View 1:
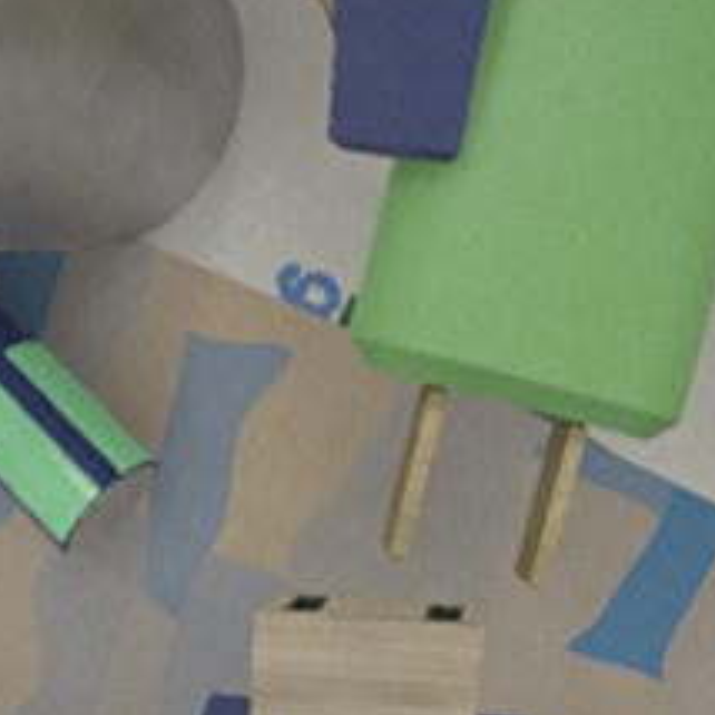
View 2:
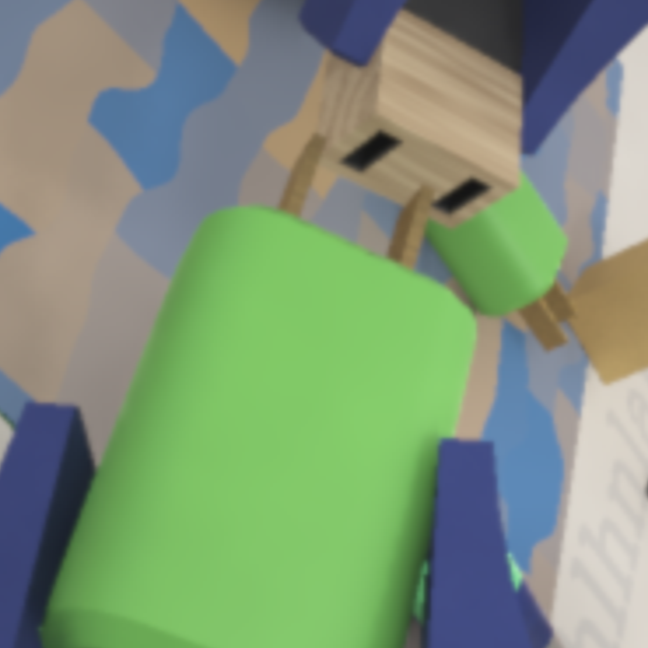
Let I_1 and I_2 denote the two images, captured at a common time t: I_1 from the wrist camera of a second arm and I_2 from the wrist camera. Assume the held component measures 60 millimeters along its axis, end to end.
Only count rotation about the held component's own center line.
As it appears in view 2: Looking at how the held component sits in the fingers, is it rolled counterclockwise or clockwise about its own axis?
clockwise

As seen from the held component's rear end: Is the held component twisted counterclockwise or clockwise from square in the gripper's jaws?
clockwise

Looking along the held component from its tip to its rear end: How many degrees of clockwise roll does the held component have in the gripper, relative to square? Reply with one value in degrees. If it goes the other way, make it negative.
-22
